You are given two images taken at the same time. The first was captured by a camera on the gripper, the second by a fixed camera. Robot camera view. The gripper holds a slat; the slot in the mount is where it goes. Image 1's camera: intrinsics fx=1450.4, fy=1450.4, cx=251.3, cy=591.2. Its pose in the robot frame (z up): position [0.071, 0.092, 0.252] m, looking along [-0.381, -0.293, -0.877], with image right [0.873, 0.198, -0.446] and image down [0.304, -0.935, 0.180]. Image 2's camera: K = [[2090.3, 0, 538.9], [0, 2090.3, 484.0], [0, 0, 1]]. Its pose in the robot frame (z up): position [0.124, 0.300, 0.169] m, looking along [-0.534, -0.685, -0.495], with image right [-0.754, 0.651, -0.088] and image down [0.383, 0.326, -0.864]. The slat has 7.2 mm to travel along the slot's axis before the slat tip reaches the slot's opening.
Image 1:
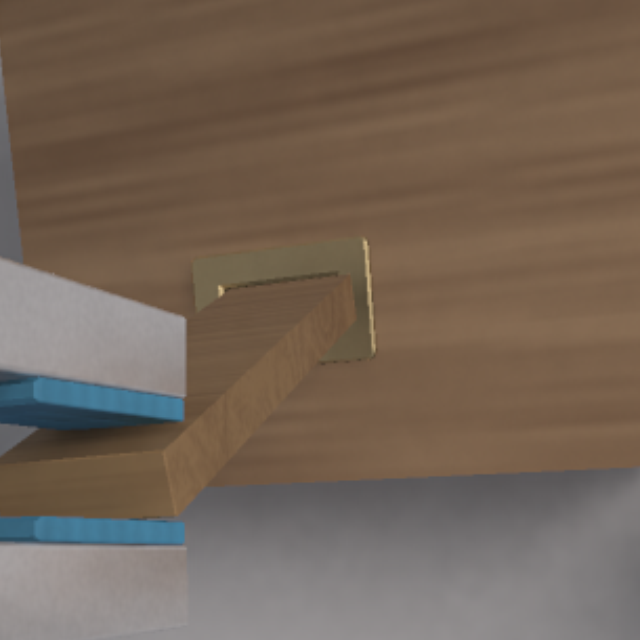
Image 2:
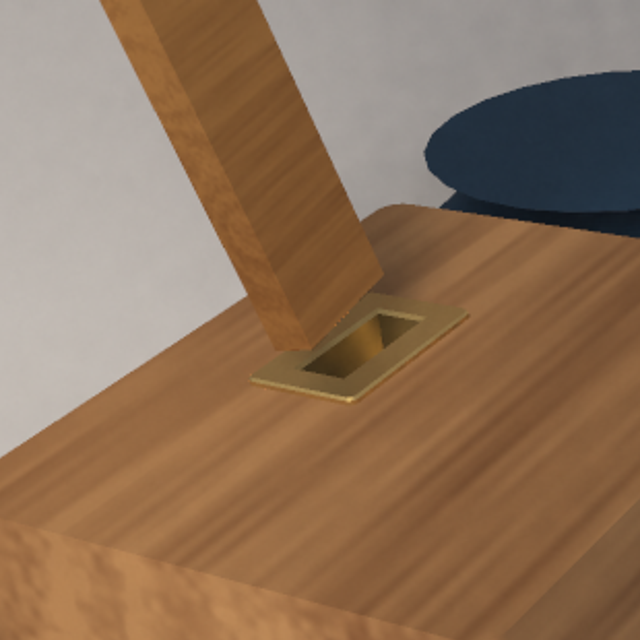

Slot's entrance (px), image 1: (279, 307)
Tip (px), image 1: (293, 303)
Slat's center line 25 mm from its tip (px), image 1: (250, 341)
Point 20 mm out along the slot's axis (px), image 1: (221, 308)
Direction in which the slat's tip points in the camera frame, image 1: [0.26, -0.39, 0.88]
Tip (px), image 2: (331, 313)
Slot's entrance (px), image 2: (360, 342)
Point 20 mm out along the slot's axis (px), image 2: (342, 214)
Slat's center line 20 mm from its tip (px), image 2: (272, 191)
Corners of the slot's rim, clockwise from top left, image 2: (298, 367), (377, 310), (421, 318), (342, 376)
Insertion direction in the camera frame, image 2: [0.09, 0.86, 0.50]
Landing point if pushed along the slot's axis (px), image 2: (338, 358)
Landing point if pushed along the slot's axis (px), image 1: (312, 303)

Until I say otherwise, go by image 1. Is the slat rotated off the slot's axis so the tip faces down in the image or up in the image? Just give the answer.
Up

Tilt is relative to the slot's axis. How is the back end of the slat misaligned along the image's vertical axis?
Tilted down

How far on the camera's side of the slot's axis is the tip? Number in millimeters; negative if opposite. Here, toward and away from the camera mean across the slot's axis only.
5.7

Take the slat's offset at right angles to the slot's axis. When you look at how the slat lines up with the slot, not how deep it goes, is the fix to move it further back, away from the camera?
Yes

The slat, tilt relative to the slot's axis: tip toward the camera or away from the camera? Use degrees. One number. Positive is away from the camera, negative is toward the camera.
10.7

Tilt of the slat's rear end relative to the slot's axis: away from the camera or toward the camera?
Toward
